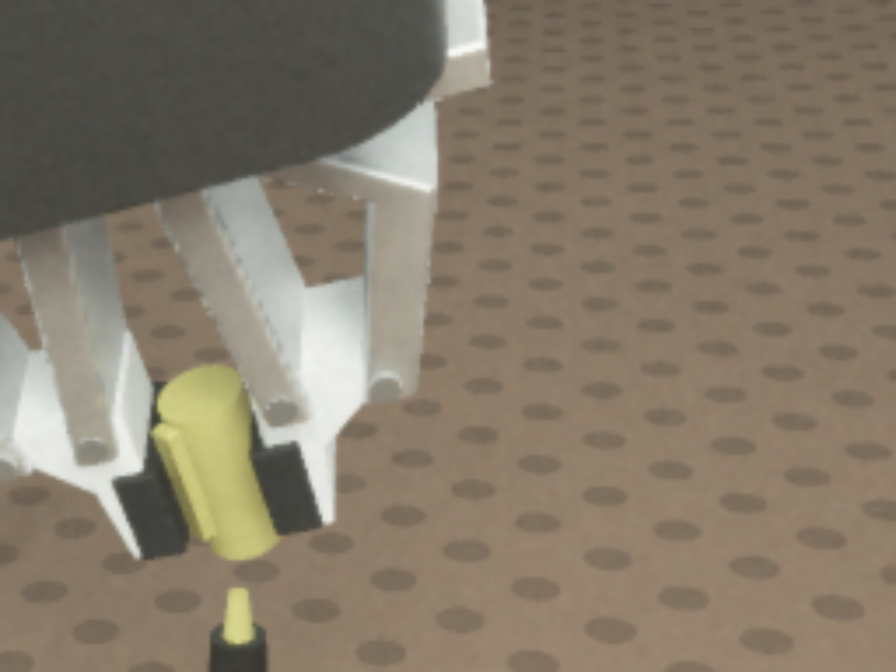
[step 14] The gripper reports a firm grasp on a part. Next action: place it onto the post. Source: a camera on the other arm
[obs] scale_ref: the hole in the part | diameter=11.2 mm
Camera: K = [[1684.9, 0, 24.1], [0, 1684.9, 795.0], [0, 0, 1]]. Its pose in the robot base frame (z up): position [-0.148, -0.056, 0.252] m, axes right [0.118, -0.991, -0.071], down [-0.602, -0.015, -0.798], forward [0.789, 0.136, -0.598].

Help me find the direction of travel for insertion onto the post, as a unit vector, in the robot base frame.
[0.00, 0.00, -1.00]
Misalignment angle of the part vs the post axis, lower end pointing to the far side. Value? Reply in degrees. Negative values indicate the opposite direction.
13.7
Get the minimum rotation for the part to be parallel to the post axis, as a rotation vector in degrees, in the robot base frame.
[15, 14, 0]
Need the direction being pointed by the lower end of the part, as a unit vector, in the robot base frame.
[0.23, -0.26, -0.94]
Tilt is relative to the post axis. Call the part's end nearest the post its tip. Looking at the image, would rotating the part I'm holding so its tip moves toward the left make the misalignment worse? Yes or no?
No
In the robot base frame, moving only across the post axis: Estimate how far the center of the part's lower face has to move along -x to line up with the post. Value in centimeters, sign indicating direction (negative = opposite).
0.22
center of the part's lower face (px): (248, 532)
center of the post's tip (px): (238, 592)
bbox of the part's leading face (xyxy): [209, 503, 287, 560]
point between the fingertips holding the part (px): (234, 496)
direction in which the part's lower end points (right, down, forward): [0.35, 0.61, 0.71]
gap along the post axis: 1.02 cm
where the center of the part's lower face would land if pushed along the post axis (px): (247, 585)
